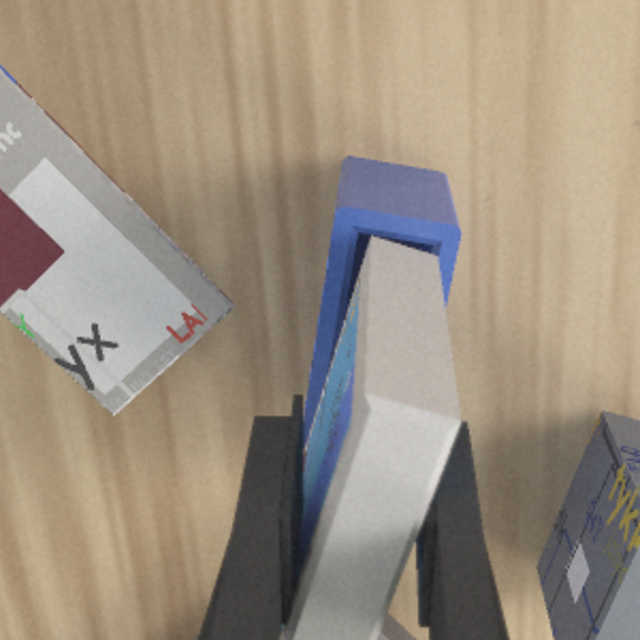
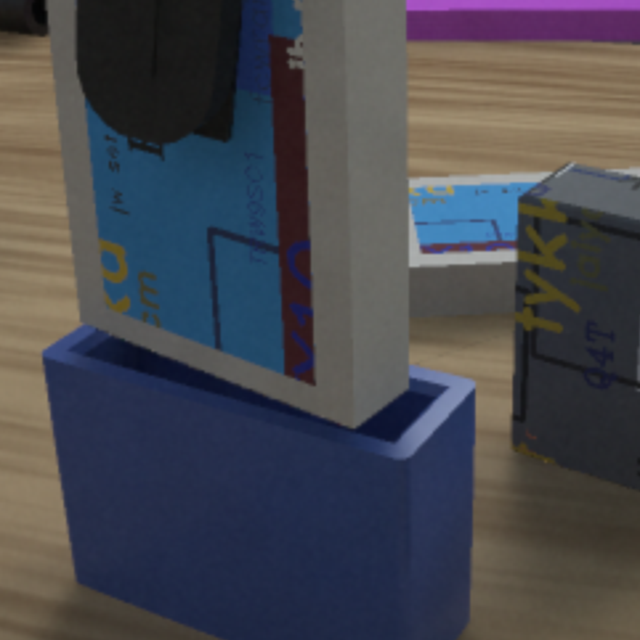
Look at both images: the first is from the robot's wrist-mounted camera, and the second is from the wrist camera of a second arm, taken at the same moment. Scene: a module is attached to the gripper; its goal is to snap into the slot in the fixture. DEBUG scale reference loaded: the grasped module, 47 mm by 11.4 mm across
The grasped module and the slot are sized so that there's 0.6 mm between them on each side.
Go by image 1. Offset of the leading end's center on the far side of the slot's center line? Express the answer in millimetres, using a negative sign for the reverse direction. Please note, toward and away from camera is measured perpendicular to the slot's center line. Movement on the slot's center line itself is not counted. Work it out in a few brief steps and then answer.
Image 1: leading end at (362, 372), slot at (371, 375)
Image 2: leading end at (235, 361), slot at (250, 369)
Let g be the gap along the axis, d the offset away from image 1's camera, and s the offset to the right in image 1
s ≈ -1.5 mm
In image 1 it looks -0.6 mm out along the axis: 0.38 g + 0.92 d + 0.01 s = -0.6
In image 2 it looks 1.2 mm out along the axis: 0.87 g - 0.22 d + 0.44 s = 1.2
Solving: g = 1.8 mm, d = -1.4 mm
Answer: -1.4

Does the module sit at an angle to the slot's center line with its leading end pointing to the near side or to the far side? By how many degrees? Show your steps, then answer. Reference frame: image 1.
Leading end at (362, 372)
50 mm back along its center line: (355, 517)
If it were straight, that would be at (358, 515)
The difference has a component of 2.5 px to the far side
At about 6.53 px/mm, that's 2.5 / 6.53 = 0.4 mm
Its rear end leans asin(0.4 / 50) = 0° that way
Answer: 0 degrees

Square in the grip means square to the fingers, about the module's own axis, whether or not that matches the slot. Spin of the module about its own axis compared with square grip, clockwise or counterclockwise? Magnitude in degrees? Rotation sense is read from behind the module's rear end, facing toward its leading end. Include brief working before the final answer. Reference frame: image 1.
Across its leading end, its midline runs from (337, 364) to (387, 379)
Square in the fingers, that would run from (336, 371) to (388, 372)
So it's rolled about 15° clockwise
Answer: clockwise, 15 degrees

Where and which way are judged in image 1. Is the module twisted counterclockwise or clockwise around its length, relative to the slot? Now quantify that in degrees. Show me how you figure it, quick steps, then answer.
Across its leading end, its midline runs from (337, 364) to (387, 379)
Matched to the slot, that would run from (336, 367) to (388, 376)
So it's rolled about 8° clockwise
Answer: clockwise, 8 degrees
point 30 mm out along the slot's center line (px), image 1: (370, 451)
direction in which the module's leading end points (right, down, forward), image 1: [0.01, -0.49, 0.87]
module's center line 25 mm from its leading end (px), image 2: (224, 185)
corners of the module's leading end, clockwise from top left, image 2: (92, 327), (138, 302), (396, 396), (352, 429)
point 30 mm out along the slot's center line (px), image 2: (237, 157)
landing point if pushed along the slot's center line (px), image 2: (236, 372)
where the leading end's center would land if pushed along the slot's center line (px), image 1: (362, 368)
